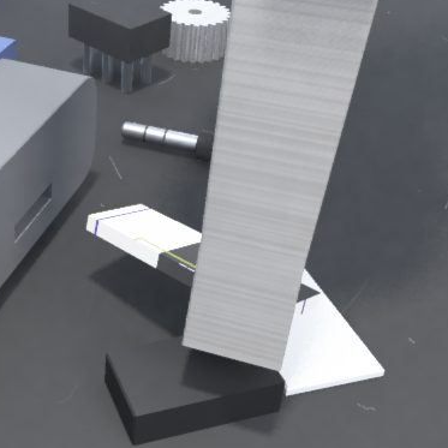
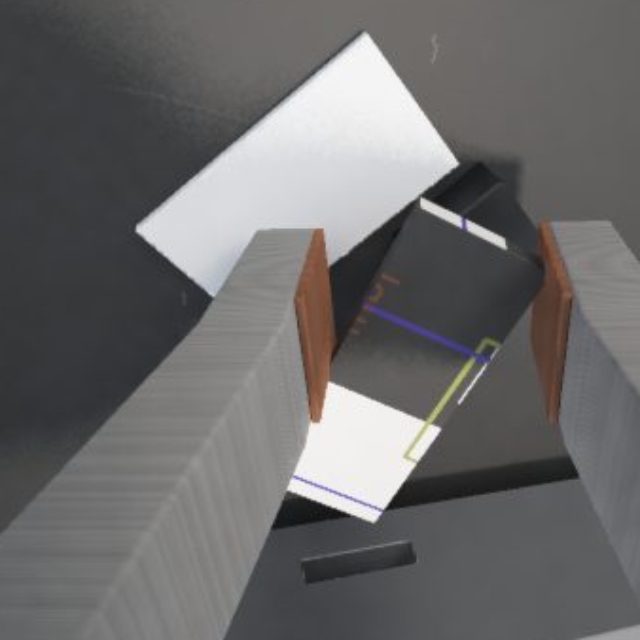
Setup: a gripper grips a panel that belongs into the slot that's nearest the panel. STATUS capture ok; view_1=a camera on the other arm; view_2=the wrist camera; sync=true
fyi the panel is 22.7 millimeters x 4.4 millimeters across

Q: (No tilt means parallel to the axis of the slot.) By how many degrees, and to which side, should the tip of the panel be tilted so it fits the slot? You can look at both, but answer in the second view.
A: 23° to the right

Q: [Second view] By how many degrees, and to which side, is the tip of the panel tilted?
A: 23° to the left

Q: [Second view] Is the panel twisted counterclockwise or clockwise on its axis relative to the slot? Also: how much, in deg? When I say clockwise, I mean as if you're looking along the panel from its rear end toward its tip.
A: Clockwise, 18°

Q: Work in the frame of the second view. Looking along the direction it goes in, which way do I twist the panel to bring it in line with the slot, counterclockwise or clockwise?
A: Twist it 18° counterclockwise.

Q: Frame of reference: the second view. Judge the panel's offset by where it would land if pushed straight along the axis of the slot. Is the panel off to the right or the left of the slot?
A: It's off to the left.

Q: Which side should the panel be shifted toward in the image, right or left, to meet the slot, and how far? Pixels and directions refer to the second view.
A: Right, 8.3 mm

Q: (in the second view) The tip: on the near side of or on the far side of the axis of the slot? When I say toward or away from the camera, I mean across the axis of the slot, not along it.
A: Near side

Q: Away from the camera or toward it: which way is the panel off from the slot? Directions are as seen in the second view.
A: toward

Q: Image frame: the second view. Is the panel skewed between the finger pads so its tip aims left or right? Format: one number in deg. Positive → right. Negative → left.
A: -29

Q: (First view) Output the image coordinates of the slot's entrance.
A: (33, 211)

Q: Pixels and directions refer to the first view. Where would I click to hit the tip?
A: (113, 216)

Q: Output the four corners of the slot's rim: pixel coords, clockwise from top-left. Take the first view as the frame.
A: (51, 183), (51, 198), (15, 242), (15, 226)

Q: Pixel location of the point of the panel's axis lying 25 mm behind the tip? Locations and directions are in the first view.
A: (179, 250)

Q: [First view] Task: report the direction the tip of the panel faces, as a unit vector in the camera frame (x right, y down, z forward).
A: [-0.66, -0.31, 0.69]

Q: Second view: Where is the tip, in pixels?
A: (321, 494)

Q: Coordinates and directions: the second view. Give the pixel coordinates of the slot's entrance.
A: (359, 561)

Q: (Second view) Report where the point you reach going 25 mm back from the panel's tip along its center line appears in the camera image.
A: (378, 403)

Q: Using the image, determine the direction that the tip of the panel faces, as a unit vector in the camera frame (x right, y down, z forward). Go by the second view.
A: [-0.45, 0.76, 0.47]

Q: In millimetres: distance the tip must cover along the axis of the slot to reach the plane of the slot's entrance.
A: 22.2 mm

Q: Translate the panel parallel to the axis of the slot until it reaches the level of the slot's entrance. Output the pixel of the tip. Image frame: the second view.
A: (320, 567)

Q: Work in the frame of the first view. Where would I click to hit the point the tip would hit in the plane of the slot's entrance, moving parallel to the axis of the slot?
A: (46, 197)
